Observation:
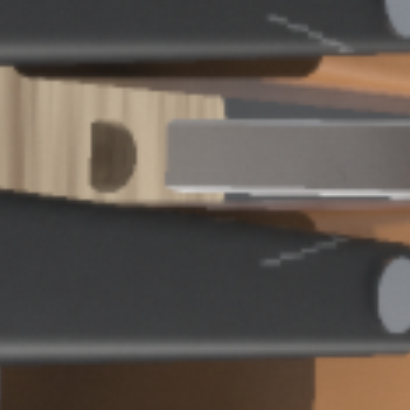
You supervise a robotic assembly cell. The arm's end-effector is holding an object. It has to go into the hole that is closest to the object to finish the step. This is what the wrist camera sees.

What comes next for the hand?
It's lined up and straight, so push it straight in.
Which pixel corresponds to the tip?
[181, 155]
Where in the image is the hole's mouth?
[107, 155]
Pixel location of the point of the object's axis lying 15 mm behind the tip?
[304, 157]
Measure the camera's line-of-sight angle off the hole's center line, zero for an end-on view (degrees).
46.8°
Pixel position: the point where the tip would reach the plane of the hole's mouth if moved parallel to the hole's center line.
[108, 153]
